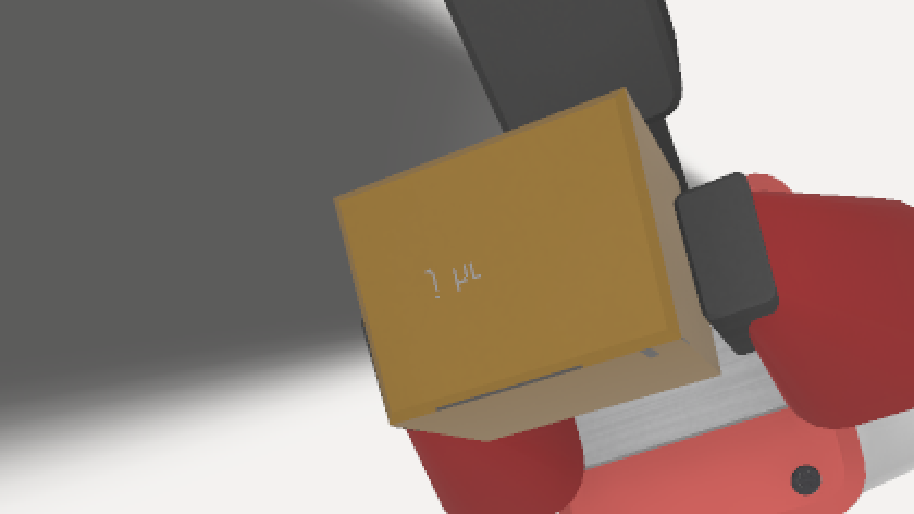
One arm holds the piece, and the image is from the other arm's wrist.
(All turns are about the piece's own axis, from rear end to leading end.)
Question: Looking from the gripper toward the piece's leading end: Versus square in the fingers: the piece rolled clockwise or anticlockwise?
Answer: anticlockwise
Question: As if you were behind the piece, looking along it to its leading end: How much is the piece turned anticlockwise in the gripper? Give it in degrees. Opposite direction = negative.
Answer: 2
